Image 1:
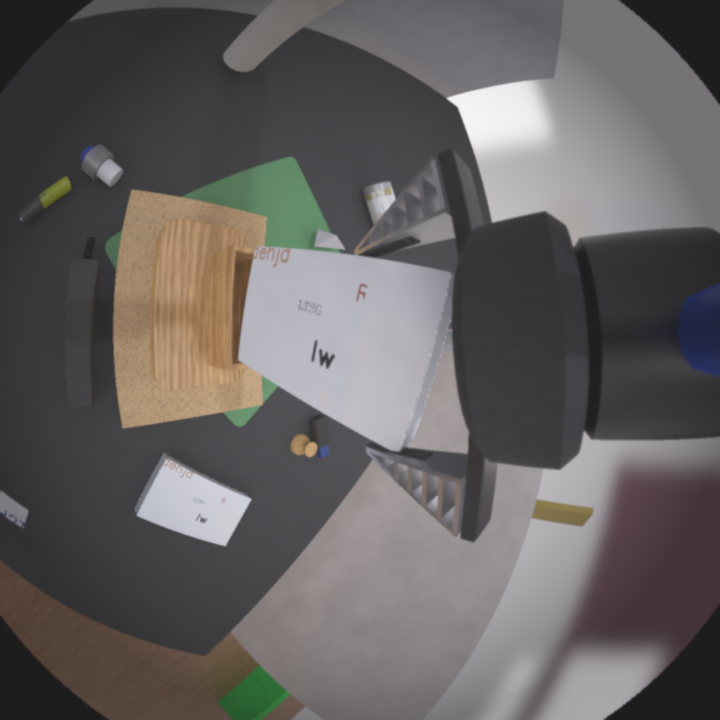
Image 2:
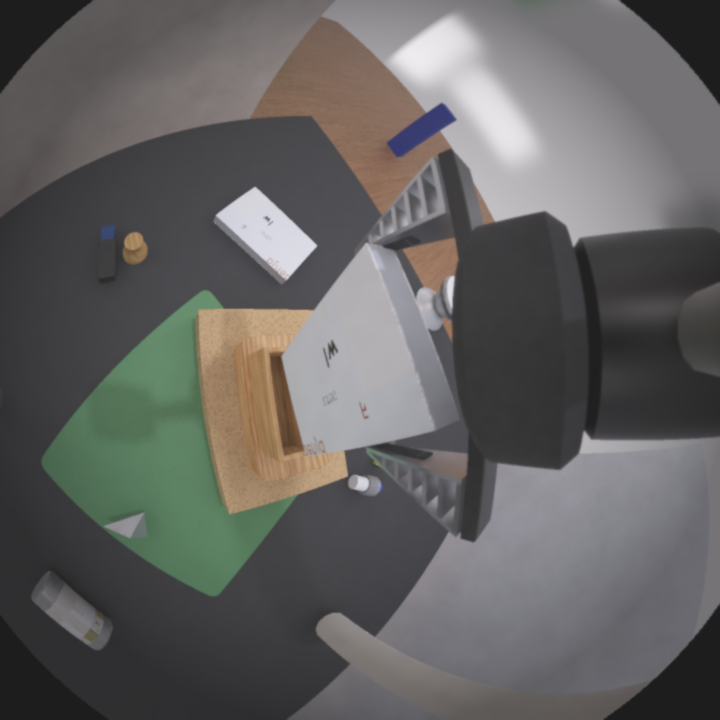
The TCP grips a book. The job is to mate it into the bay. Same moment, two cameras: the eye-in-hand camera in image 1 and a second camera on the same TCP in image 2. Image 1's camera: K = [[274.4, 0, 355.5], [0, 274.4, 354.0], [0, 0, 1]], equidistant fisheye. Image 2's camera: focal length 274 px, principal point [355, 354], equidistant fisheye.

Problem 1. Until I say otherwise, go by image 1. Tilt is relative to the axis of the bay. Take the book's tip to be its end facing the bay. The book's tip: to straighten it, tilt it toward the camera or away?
Away, by 3°.
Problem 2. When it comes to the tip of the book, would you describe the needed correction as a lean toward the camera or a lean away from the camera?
Away
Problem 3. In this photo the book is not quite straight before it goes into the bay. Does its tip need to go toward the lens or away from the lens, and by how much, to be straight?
Away from the lens, 3°
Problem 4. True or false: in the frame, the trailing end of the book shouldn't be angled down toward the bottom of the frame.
True
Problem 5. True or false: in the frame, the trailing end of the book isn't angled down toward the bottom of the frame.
False
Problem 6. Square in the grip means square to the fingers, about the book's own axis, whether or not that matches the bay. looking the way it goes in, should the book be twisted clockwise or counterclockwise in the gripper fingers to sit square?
clockwise
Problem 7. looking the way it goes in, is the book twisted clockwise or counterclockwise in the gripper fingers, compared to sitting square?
counterclockwise
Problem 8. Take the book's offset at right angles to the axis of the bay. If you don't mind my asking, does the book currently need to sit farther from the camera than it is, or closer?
farther
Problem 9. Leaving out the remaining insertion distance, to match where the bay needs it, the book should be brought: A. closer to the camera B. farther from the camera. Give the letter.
B
